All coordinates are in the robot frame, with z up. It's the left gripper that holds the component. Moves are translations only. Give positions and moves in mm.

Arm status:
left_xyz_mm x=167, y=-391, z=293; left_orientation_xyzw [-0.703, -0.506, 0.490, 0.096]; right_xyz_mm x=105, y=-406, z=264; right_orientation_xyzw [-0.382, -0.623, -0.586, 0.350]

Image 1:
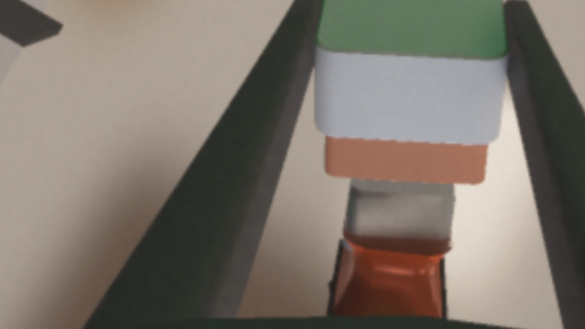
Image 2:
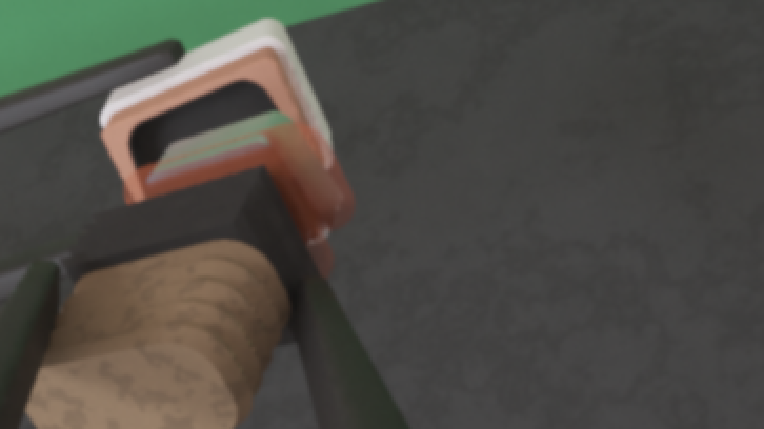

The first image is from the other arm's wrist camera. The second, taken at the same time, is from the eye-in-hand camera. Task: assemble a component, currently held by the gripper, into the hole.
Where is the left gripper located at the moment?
x=167, y=-391, z=293
